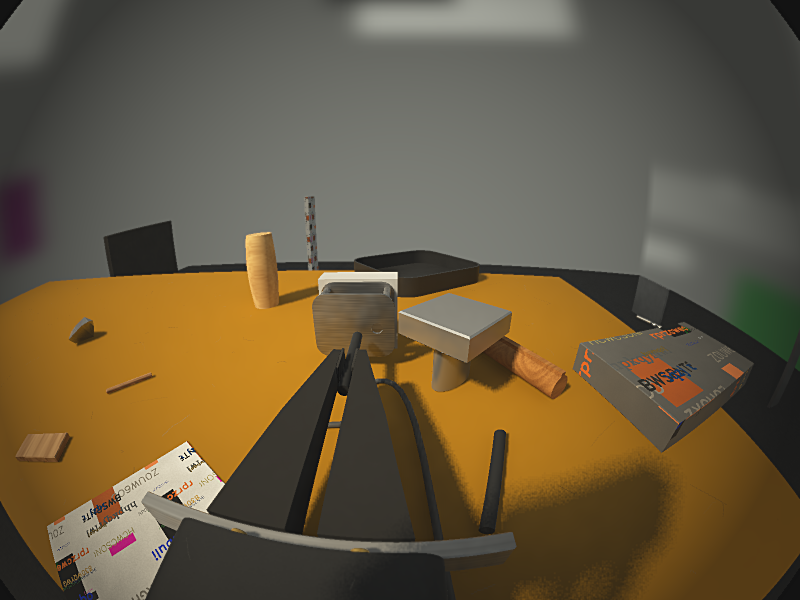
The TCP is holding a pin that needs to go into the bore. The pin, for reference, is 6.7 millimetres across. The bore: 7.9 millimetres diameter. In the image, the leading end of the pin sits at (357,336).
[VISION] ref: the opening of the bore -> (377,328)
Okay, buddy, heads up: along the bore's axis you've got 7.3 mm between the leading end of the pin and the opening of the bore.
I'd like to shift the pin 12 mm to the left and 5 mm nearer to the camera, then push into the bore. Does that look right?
Not yet. That move goes the wrong way. Shift the pin 12 mm to the right and 5 mm nearer to the camera. Then push it straight in.
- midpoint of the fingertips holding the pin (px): (350,357)
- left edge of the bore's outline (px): (371,327)
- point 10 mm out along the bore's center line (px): (376,335)
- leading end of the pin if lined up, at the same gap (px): (376,333)
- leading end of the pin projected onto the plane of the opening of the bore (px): (358,331)
